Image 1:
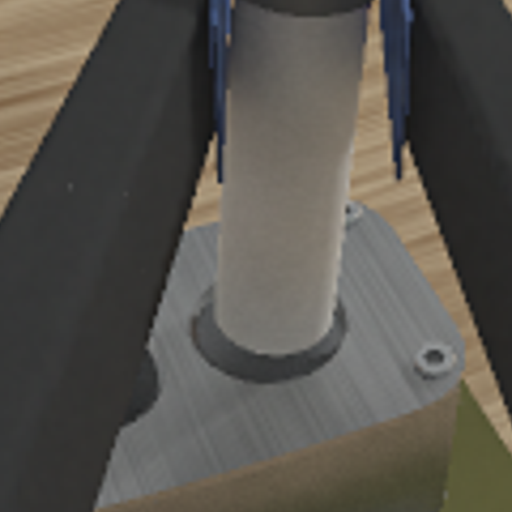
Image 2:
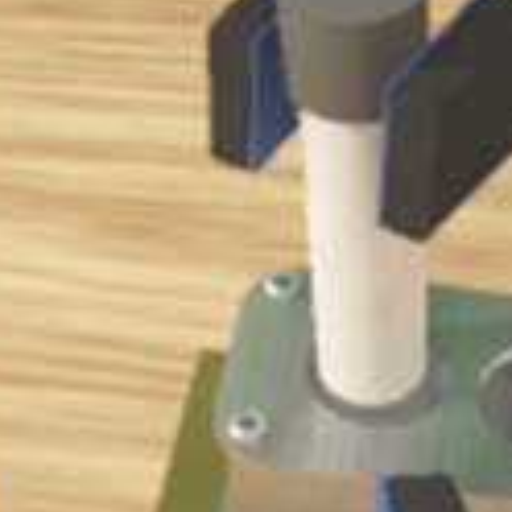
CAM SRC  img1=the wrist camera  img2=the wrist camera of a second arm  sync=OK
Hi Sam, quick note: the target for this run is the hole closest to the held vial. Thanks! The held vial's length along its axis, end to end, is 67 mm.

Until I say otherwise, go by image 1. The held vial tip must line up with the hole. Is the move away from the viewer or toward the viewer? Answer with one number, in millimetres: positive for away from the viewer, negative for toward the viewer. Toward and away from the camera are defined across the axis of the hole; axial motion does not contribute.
-0.3
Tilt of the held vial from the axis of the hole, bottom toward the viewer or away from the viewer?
Toward
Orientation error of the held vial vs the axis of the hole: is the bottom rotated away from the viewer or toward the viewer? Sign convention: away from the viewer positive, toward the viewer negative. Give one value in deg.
-4
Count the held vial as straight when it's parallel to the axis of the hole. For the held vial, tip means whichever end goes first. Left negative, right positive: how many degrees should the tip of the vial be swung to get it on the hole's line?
4°
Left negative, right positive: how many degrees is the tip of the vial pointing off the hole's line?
-4°
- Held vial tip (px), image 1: (273, 317)
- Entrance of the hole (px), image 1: (268, 323)
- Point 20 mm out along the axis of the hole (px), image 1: (266, 213)
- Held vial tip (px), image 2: (373, 369)
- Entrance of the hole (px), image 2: (377, 373)
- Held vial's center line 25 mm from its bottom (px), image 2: (367, 240)
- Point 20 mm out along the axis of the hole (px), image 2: (387, 269)
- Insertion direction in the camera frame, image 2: [0.04, 0.72, 0.69]
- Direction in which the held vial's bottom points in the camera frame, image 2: [0.13, 0.71, 0.70]
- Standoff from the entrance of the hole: 0.8 mm
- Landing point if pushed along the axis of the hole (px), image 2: (373, 373)
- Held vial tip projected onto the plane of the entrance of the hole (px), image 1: (273, 321)
